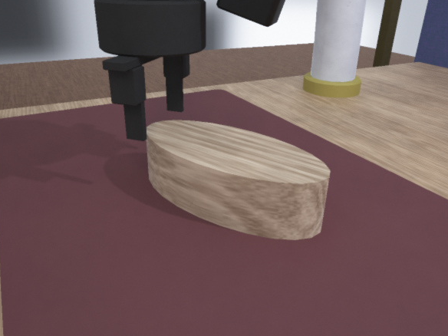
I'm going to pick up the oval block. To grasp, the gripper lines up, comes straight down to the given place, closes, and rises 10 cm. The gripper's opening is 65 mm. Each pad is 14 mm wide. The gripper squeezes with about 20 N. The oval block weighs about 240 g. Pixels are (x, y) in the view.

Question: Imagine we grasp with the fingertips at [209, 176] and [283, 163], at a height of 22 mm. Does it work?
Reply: No.
